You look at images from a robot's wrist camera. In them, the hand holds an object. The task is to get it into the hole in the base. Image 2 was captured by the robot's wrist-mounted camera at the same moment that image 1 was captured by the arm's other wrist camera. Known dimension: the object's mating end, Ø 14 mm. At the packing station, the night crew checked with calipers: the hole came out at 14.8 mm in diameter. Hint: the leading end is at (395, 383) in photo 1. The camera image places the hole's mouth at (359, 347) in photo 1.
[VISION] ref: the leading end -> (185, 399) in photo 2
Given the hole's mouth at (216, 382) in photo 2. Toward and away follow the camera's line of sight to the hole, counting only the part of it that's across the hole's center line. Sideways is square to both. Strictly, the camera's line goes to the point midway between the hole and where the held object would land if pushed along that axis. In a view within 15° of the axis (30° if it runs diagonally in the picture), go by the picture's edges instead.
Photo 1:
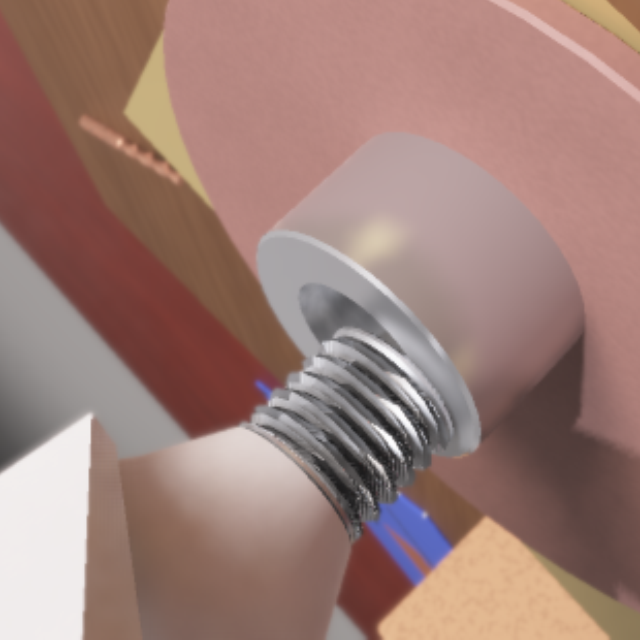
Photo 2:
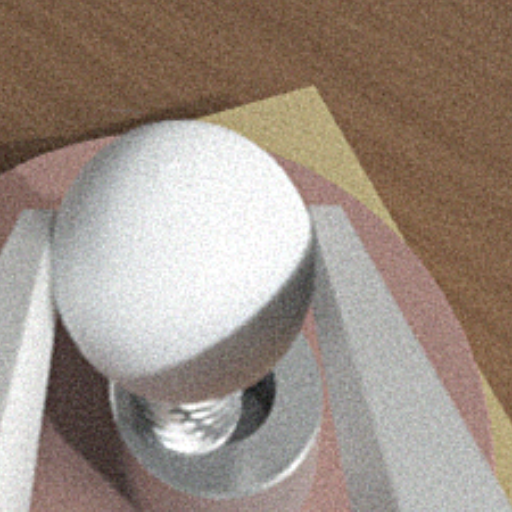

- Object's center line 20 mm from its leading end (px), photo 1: (240, 539)
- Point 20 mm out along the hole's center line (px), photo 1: (204, 499)
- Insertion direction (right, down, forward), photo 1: [0.73, -0.58, 0.36]
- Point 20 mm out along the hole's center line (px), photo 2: (216, 293)
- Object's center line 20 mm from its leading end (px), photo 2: (183, 311)
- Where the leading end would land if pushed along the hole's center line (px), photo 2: (185, 400)
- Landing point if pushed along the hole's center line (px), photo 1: (396, 381)
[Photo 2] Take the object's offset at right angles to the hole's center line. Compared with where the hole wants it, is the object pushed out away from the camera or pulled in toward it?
Pulled in
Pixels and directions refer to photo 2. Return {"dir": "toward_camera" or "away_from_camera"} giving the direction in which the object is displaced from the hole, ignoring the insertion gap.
{"dir": "toward_camera"}
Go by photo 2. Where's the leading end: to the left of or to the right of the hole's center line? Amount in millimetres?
3.8 mm left
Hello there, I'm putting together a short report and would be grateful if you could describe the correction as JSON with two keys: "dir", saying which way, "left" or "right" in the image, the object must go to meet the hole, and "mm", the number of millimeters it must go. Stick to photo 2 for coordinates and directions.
{"dir": "right", "mm": 3.8}
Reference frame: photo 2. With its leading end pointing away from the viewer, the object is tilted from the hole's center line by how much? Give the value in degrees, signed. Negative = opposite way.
0.2
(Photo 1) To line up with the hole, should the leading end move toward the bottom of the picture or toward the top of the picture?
Up
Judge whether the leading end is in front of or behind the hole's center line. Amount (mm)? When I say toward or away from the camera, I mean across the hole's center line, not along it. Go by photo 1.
0.4 mm in front
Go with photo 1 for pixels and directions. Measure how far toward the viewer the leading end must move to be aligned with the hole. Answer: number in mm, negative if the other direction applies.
-0.4
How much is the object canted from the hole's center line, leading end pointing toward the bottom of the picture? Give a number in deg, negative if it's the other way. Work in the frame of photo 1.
0.0
